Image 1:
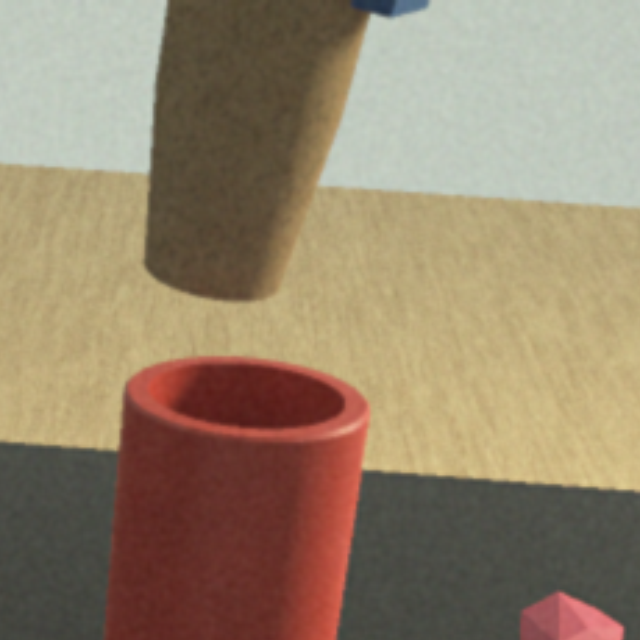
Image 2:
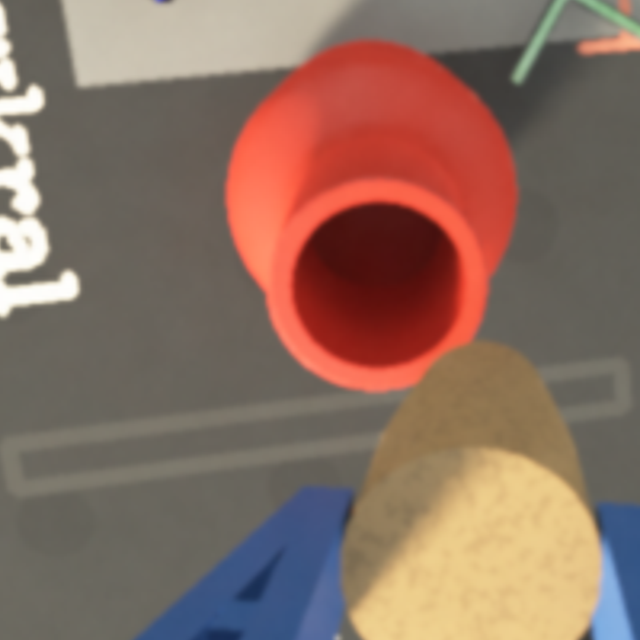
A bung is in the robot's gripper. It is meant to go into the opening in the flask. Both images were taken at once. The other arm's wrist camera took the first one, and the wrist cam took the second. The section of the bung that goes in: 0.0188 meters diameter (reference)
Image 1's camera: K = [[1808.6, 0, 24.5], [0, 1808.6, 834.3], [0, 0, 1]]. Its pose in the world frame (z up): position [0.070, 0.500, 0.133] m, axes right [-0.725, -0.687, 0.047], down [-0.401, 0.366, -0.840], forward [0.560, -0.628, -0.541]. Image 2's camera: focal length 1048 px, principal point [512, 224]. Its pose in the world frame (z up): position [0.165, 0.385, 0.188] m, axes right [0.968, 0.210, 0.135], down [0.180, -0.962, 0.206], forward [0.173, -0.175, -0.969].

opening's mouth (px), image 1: [246, 394]
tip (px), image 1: [211, 274]
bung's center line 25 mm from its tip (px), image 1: [264, 23]
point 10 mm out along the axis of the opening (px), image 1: [258, 294]
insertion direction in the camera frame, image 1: [-0.05, 0.84, 0.54]
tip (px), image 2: [480, 404]
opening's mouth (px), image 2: [379, 286]
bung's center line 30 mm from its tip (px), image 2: [473, 535]
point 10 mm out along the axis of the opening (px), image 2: [380, 311]
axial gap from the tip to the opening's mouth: 7.5 mm
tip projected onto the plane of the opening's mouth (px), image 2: [473, 380]
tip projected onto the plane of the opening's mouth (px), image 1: [204, 344]
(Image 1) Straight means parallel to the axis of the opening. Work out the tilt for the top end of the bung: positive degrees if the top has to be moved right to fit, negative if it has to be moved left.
-6°
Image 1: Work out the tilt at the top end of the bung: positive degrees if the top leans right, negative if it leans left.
+6°
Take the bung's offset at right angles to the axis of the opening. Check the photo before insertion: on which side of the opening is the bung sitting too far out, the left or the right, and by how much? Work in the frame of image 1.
The left, 4.9 mm
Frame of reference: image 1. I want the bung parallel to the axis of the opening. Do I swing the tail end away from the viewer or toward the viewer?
away
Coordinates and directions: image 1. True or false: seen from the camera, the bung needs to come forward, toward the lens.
True
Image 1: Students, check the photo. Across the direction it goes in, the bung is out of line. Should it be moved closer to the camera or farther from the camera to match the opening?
Closer
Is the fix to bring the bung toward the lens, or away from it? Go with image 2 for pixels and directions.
Toward the lens, 13.3 mm.
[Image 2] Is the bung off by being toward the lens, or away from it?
Away from the lens, 13.3 mm.
